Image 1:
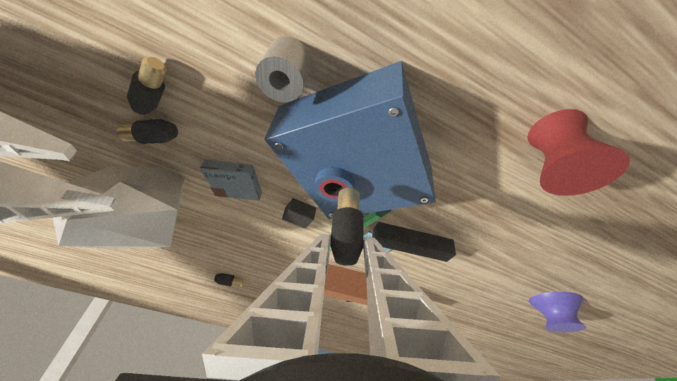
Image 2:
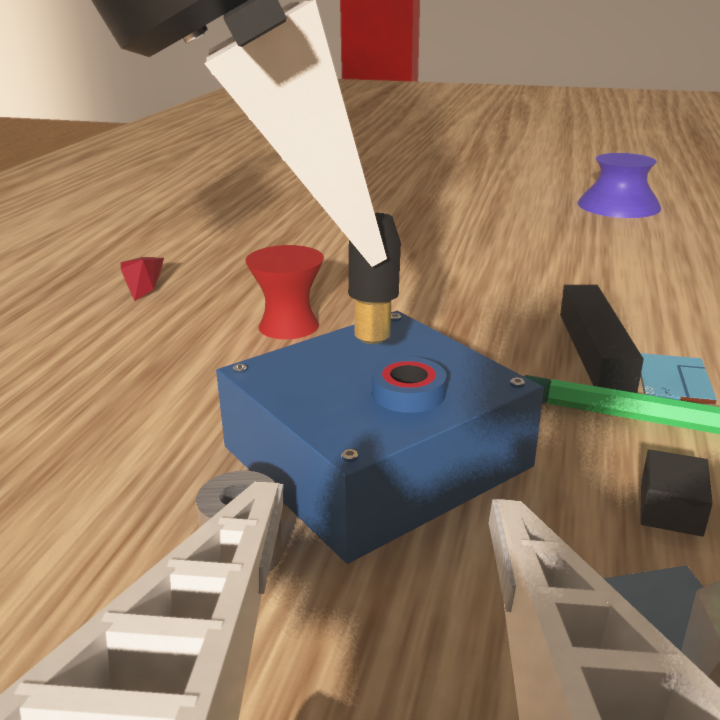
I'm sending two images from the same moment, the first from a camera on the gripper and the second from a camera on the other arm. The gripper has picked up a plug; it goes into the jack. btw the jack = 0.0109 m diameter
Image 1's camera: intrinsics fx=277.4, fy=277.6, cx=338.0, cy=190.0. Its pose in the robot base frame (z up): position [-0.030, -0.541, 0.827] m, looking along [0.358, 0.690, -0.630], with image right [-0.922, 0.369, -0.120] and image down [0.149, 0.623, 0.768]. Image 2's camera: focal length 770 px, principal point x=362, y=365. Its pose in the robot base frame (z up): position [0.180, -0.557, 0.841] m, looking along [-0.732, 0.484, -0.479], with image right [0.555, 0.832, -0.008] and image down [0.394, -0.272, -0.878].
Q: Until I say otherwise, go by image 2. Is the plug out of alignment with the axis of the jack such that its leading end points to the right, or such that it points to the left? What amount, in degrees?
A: Left, 1°
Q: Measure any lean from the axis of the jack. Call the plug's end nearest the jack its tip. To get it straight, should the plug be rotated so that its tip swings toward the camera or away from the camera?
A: Away from the camera
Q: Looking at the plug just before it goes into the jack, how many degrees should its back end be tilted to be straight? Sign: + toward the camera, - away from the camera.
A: +4°
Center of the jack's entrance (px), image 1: x=333, y=189
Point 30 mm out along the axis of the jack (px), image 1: x=325, y=238
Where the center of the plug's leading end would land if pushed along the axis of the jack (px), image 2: x=372, y=363
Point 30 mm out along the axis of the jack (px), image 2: x=411, y=276
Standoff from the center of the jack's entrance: 7.9 mm
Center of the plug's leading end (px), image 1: x=349, y=191
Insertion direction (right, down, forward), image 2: [0.01, 0.88, 0.48]
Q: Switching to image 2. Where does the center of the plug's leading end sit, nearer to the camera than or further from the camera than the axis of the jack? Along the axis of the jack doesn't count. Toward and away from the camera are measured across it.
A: Further
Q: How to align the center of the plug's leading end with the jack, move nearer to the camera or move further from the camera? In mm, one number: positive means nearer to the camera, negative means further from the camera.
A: +6.5
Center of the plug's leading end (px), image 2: x=372, y=339
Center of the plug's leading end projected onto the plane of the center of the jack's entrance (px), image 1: x=350, y=180
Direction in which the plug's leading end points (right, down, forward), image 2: [-0.02, 0.91, 0.42]
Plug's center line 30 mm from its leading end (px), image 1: x=346, y=247
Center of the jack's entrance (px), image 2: x=409, y=374
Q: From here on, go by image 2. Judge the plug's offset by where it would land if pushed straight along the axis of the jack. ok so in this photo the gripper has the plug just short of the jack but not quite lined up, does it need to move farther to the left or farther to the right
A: farther to the right
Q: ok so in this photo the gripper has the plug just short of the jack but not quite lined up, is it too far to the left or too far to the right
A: too far to the left
